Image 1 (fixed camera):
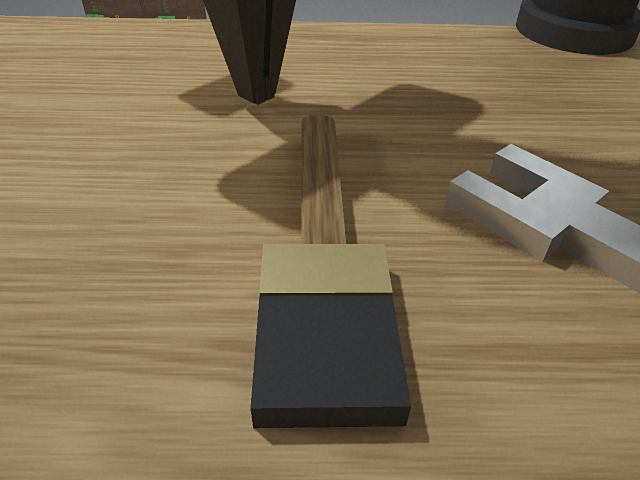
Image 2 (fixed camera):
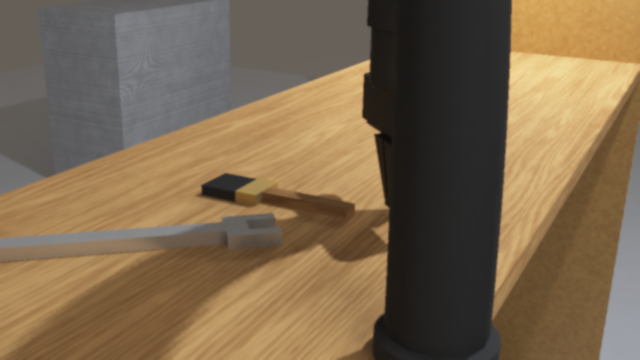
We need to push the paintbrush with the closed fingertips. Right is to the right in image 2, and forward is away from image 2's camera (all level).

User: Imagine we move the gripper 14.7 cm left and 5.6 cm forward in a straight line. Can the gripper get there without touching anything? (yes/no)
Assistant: no
